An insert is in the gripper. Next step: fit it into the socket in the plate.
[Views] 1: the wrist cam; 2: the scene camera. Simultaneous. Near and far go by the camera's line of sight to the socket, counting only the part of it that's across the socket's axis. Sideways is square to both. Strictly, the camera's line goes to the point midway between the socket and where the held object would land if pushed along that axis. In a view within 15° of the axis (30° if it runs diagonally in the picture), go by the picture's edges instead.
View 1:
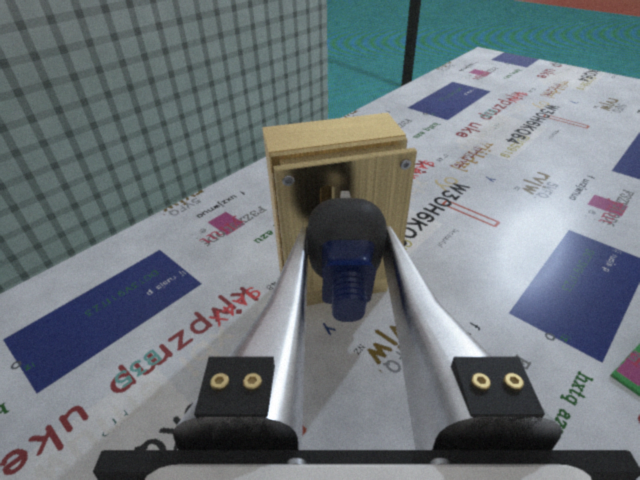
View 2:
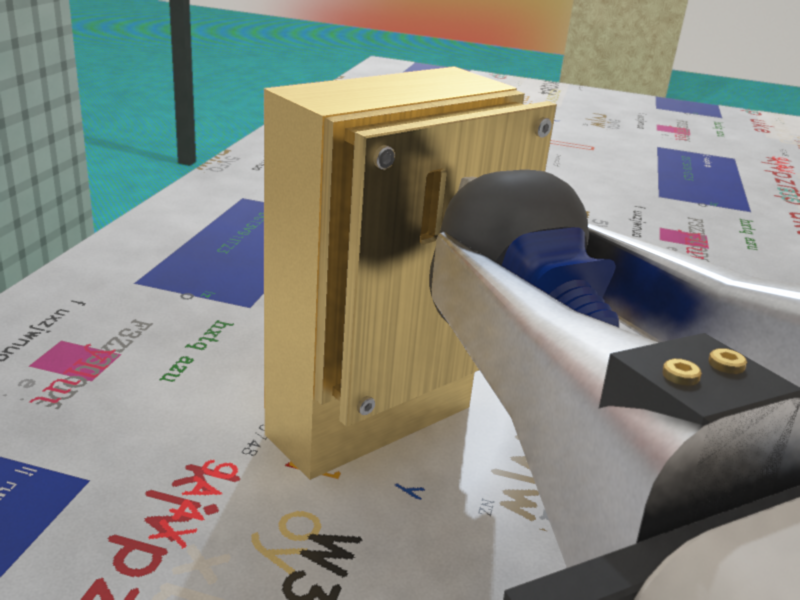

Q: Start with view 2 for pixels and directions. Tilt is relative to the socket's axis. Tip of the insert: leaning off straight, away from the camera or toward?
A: Away
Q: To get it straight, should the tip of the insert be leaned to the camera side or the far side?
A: Lean it 5° to the camera side.
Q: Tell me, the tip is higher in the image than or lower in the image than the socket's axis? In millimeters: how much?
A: 4.5 mm higher
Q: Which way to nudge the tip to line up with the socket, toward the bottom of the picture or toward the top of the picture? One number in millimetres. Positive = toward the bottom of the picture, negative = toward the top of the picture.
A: 4.5
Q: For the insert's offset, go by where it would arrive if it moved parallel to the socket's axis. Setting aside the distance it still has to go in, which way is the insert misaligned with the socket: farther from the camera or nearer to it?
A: Farther
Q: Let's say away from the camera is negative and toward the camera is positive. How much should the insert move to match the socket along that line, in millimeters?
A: +6.3 mm
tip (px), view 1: [344, 201]
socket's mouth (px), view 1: [327, 203]
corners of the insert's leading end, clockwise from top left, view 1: [340, 191], [348, 191], [347, 211], [339, 211]
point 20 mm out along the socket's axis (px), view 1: [337, 229]
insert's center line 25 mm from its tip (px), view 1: [346, 244]
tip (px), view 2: [460, 201]
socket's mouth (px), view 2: [433, 207]
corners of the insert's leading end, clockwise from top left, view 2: [461, 177], [474, 176], [460, 223], [447, 225]
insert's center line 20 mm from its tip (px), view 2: [500, 247]
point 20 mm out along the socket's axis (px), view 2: [488, 235]
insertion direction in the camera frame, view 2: [-0.63, -0.41, 0.65]
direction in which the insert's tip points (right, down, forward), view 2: [-0.42, -0.64, 0.64]
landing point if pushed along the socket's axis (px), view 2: [455, 198]
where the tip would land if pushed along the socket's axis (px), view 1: [343, 199]
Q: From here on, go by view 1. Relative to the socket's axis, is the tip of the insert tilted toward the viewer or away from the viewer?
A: toward
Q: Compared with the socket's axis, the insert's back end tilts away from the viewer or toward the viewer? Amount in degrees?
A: 8° away
